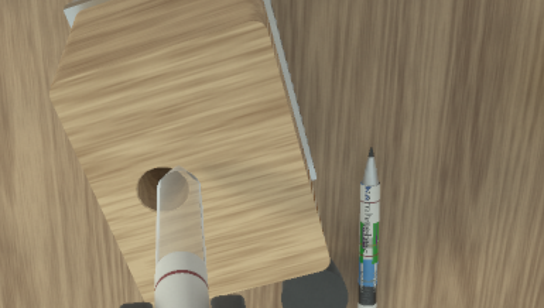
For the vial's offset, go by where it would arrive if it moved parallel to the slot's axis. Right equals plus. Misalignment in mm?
3.9 mm
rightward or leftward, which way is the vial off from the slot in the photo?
rightward
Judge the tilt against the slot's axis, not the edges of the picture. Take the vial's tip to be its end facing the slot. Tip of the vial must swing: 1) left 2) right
2
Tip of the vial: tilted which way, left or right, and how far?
2° to the left
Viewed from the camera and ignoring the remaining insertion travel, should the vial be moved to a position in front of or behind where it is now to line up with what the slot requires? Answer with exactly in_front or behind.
behind
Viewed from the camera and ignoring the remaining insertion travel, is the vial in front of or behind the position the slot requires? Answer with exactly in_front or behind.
in_front
